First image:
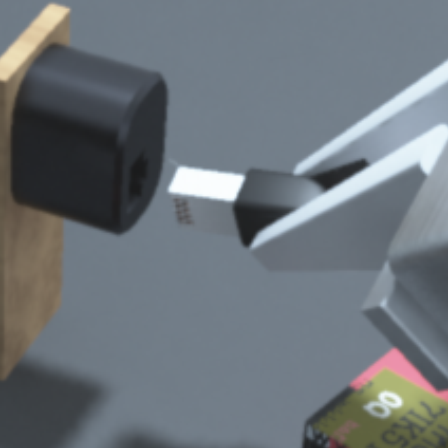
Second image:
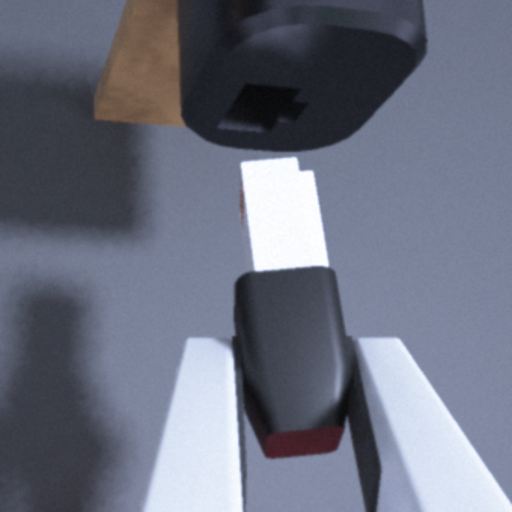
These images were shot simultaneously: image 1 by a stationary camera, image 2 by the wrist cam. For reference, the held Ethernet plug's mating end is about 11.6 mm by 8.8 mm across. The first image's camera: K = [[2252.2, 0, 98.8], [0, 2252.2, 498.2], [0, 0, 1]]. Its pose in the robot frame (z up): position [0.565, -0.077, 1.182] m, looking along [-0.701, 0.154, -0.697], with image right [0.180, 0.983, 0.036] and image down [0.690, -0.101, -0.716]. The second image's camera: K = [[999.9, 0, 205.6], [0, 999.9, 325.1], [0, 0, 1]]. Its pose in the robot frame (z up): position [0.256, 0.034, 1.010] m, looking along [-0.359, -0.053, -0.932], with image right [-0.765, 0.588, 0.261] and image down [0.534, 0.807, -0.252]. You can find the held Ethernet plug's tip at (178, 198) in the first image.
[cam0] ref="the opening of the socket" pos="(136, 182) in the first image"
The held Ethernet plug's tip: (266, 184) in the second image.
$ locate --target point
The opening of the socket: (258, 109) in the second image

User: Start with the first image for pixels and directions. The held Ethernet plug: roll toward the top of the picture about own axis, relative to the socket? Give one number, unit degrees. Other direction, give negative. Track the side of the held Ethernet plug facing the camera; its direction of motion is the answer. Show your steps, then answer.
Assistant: Across its tip, its midline runs from (171, 213) to (185, 182)
Matched to the socket, that would run from (170, 209) to (186, 186)
So it's rolled about 15° toward the bottom of the picture
=> -15
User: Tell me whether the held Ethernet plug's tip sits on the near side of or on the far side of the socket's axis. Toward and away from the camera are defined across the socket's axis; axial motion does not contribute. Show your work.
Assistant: The first image: tip at (178, 198), socket at (136, 182)
The second image: tip at (266, 184), socket at (258, 109)
Let g be the gap along the axis, d the offset away from the first image's camera, and s the offset downward in the first image
s ≈ 0.6 mm
In the first image it looks 9.5 mm out along the axis: 0.95 g + 0.31 d = 9.5
In the second image it looks 0.5 mm across the axis (right is positive): 0.53 d - 0.85 s = 0.5
Solving: g = 9.4 mm, d = 1.9 mm
=> far side
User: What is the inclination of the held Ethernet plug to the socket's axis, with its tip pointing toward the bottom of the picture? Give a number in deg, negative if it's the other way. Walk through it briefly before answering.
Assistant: Tip at (178, 198)
20 mm back along its center line: (268, 210)
If it were straight, that would be at (267, 225)
The difference has a component of 14.0 px toward the top of the picture
At about 4.92 px/mm, that's 14.0 / 4.92 = 2.8 mm
Its back end leans asin(2.8 / 20) = 8° that way, so its tip points toward the bottom of the picture
=> 8
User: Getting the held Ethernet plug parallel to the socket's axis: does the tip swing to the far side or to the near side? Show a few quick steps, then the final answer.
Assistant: If it were straight, the held Ethernet plug would be seen about 73° from end-on
It's seen about 68° from end-on
Its back end leans 73 - 68 = 5° to the near side, so its tip points to the far side
=> near side
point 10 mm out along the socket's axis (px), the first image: (179, 195)
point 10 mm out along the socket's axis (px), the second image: (262, 183)
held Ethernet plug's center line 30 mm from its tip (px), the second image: (299, 413)
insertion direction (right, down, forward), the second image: [-0.04, -0.97, 0.25]
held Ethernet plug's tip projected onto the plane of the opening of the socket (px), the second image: (262, 115)
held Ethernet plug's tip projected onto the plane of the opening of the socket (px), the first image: (137, 185)
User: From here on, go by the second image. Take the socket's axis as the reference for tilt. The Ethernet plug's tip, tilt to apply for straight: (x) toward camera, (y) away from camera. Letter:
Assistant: x
